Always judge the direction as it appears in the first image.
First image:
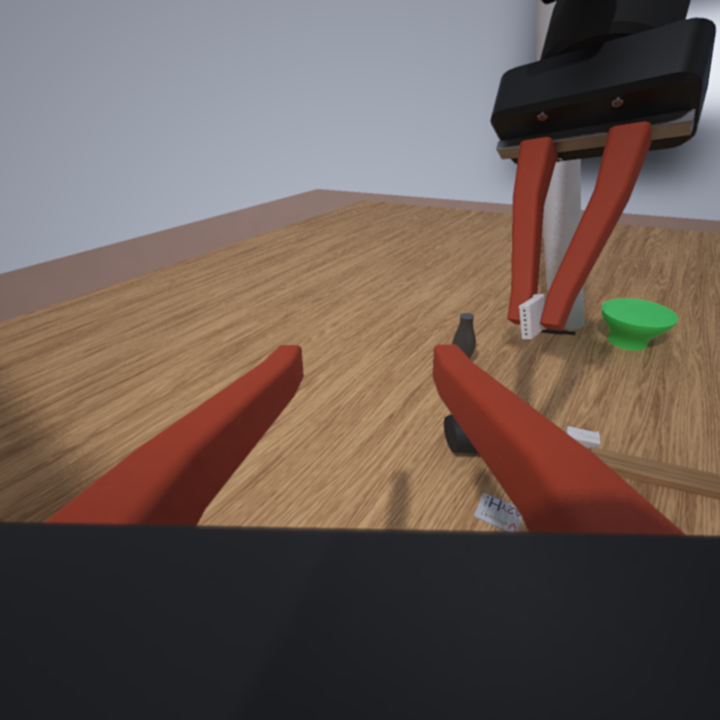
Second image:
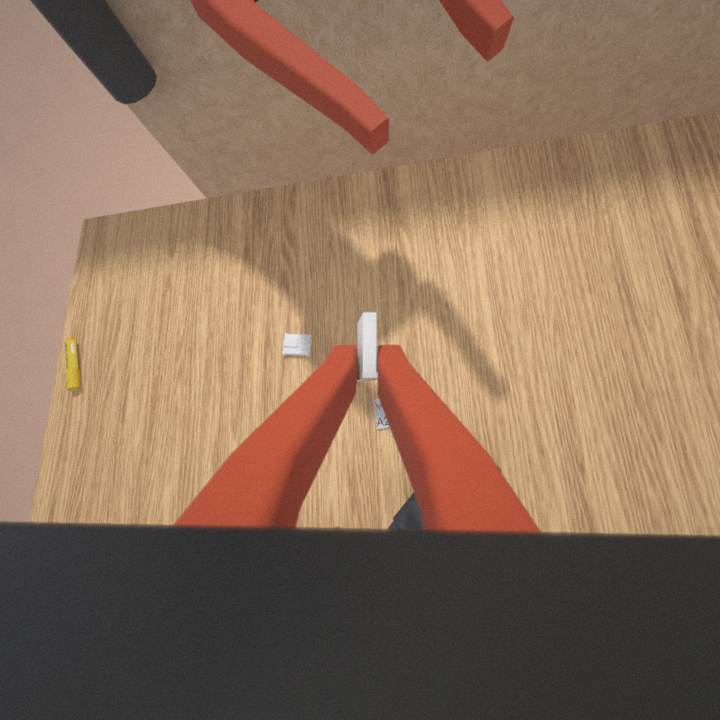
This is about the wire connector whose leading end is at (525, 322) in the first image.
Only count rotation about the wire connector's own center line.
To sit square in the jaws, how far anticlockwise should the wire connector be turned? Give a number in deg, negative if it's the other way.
-10
